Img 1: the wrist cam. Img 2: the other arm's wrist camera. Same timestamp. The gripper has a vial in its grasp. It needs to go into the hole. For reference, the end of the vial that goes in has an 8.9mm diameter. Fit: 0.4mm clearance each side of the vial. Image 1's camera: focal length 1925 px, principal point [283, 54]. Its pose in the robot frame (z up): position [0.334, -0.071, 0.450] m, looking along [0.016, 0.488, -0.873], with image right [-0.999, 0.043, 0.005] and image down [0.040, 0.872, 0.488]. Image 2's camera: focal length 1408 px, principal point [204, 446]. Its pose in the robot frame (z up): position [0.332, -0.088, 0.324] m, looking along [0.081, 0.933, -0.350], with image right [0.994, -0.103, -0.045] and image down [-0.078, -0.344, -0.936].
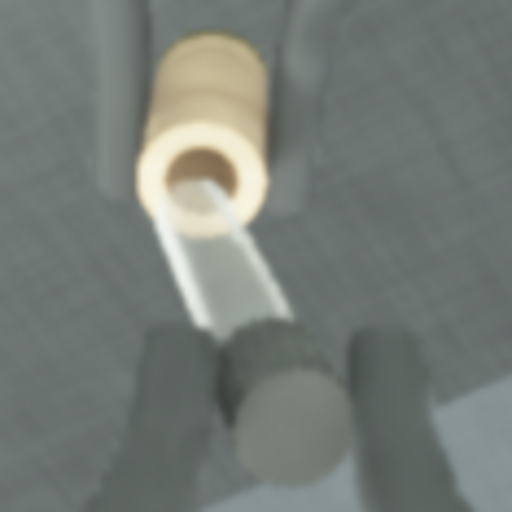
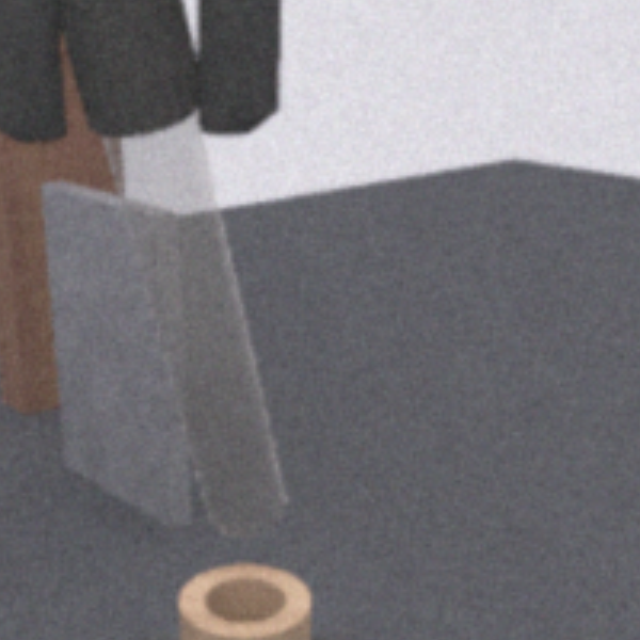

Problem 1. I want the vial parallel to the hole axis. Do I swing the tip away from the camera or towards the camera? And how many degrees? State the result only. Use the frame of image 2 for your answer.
towards, 11 degrees
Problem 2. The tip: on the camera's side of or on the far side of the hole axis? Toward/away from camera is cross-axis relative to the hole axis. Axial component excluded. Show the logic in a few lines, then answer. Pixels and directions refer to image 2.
Image 2: tip at [248, 513], hole at [245, 599]
Image 1: tip at [193, 213], hole at [201, 181]
Let g be the gap along the axis, d the offset away from image 2's camera, and s the offset to the right in image 2
s ≈ 0.5 mm
In image 2 it looks 9.7 mm out along the axis: 0.84 g + 0.55 d = 9.7
In image 1 it looks 3.9 mm out along the axis: 0.45 g + 0.89 d + 0.03 s = 3.9
Solving: g = 13.0 mm, d = -2.2 mm
Final answer: camera's side
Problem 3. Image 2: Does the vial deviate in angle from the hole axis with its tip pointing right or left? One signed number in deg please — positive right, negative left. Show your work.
Tip at [248, 513]
50 mm back along its center line: [144, 101]
If it were straight, that would be at [243, 59]
The difference has a component of 97.3 px left
At about 10.69 px/mm, that's 97.3 / 10.69 = 9.1 mm
Its back end leans asin(9.1 / 50) = 10° that way, so its tip points right
Final answer: 10
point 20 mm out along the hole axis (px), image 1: [193, 259]
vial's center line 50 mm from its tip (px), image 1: [270, 375]
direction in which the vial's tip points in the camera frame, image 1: [-0.19, -0.22, 0.96]
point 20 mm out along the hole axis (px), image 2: [243, 448]
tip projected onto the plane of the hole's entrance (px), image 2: [249, 610]
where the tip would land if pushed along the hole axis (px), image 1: [198, 165]
